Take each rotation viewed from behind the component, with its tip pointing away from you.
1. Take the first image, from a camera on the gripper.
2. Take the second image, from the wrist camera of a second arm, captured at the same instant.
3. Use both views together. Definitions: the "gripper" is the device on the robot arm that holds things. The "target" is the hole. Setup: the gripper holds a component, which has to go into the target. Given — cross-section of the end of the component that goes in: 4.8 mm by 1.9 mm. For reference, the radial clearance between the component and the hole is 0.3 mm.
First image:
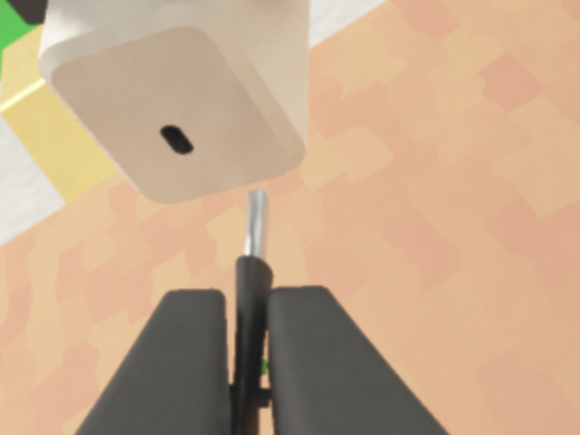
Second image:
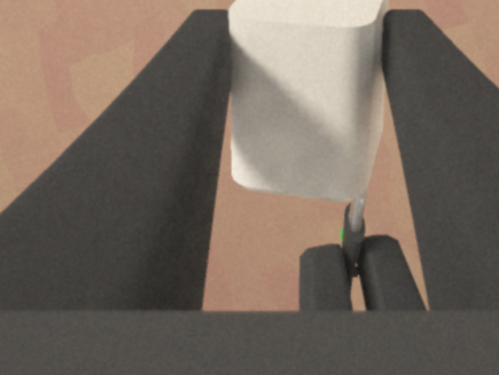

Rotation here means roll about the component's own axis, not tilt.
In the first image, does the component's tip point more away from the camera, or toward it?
Away
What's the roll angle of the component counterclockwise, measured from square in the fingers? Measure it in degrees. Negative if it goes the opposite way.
10
